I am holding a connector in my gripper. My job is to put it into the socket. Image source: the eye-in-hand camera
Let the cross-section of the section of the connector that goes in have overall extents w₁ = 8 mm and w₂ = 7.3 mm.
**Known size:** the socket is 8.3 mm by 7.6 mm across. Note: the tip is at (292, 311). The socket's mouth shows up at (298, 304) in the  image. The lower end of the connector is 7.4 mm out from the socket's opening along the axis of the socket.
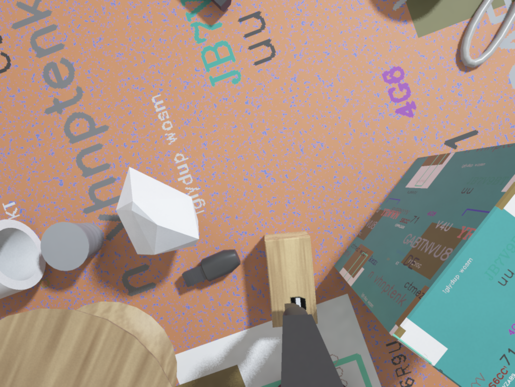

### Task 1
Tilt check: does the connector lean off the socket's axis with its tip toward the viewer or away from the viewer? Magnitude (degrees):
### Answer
Unclear from this view: somewhere between 12.0° toward and 20.0° away. A closer look or another angle would help.

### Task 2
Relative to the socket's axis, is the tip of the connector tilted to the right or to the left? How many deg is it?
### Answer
Hard to tell from this view: somewhere between 10.0° left and 21.0° right. A closer look or another angle would help.

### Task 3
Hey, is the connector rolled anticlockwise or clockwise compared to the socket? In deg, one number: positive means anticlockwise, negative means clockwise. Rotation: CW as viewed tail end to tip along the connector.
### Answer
-2.3

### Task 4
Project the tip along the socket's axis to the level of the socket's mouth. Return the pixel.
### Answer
(290, 305)

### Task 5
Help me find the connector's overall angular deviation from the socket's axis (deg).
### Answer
3.9°
